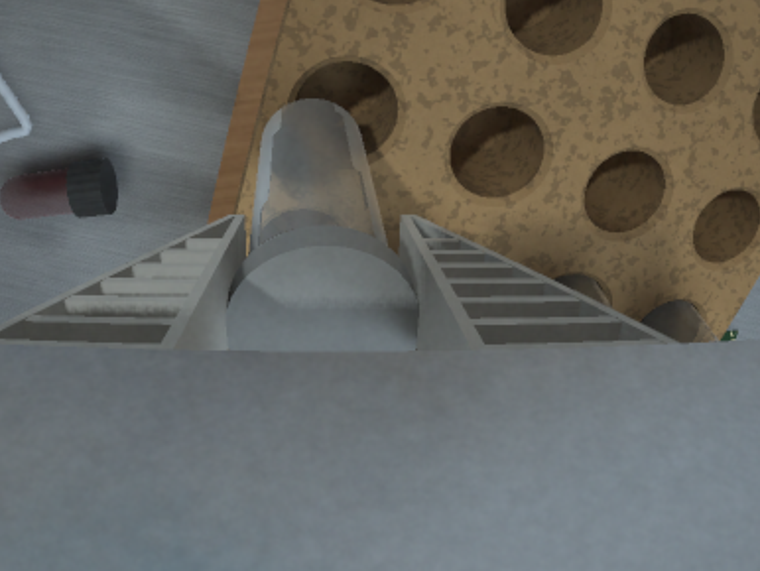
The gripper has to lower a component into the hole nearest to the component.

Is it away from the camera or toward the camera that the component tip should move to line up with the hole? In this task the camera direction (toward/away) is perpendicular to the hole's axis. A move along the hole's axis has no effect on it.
Toward

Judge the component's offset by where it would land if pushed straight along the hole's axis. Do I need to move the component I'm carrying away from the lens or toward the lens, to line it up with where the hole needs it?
I need to move it toward the lens.

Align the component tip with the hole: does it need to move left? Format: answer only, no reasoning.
No

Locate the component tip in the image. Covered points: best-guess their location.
[311, 145]

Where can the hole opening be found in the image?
[346, 114]

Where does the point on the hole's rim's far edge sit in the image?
[351, 162]

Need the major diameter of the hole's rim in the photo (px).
106 px

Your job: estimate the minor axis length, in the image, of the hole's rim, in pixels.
98 px

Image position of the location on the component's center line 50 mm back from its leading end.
[317, 237]

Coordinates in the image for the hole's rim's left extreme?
[294, 119]

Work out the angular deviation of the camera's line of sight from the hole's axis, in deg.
19.3 deg

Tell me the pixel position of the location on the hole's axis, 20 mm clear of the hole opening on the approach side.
[351, 141]

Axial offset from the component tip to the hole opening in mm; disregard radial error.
1 mm

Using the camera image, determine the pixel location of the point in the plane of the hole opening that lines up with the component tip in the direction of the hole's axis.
[311, 143]

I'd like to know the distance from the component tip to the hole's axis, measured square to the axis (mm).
12 mm
